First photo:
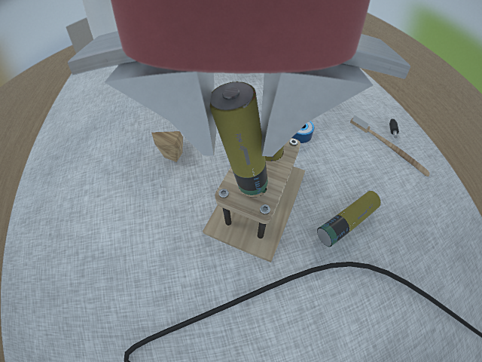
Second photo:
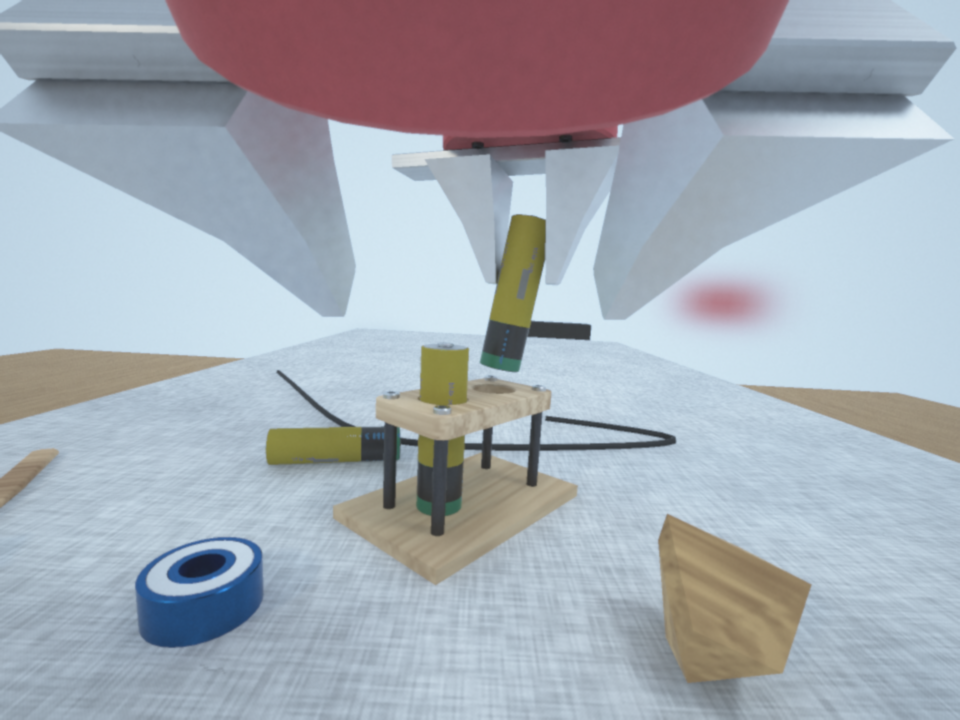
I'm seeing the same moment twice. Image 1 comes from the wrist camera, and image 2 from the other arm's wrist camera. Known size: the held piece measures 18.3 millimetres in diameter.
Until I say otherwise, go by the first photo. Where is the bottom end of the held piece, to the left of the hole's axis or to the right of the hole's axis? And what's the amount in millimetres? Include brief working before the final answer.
Tip at (252, 181), hole at (253, 183)
Gap along the axis ≈ 8.9 mm
Pushed straight in, it lands at (252, 189)
Its miss has a component of 0.8 px to the left
Scale that way ≈ 1.57 px/mm
Offset = 0.8 / 1.57 = 0.5 mm
Answer: 0.5 mm left
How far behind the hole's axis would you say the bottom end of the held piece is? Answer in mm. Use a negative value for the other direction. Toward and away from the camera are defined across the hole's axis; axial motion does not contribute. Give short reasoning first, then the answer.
The first photo: tip at (252, 181), hole at (253, 183)
The second photo: tip at (499, 367), hole at (493, 388)
Let g be the gap along the axis, d the offset away from the first photo's camera, and s the offset to the right in the first photo
s ≈ -0.5 mm
In the first photo it looks 1.2 mm out along the axis: 0.55 g + 0.84 d = 1.2
In the second photo it looks 9.5 mm out along the axis: 0.98 g - 0.2 d + 0.06 s = 9.5
Solving: g = 8.8 mm, d = -4.4 mm
Answer: -4.4
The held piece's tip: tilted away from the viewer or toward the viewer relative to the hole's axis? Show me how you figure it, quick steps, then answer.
Tip at (252, 181)
50 mm back along its center line: (238, 122)
If it were straight, that would be at (255, 116)
The difference has a component of 5.7 px toward the viewer
At about 1.52 px/mm, that's 5.7 / 1.52 = 3.8 mm
Its back end leans asin(3.8 / 50) = 4° that way, so its tip points away from the viewer
Answer: away
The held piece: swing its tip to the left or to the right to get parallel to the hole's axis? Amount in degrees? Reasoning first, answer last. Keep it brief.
Tip at (252, 181)
50 mm back along its center line: (238, 122)
If it were straight, that would be at (255, 116)
The difference has a component of 16.9 px to the left
At about 2.37 px/mm, that's 16.9 / 2.37 = 7.1 mm
Its back end leans asin(7.1 / 50) = 8° that way, so its tip points to the right
Answer: 8 degrees left
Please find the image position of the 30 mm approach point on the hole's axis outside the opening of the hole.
(255, 153)
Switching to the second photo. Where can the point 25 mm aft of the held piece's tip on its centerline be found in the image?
(511, 312)
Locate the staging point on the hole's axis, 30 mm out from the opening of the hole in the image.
(497, 320)
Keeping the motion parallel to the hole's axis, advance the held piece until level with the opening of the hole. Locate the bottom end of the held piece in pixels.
(498, 387)
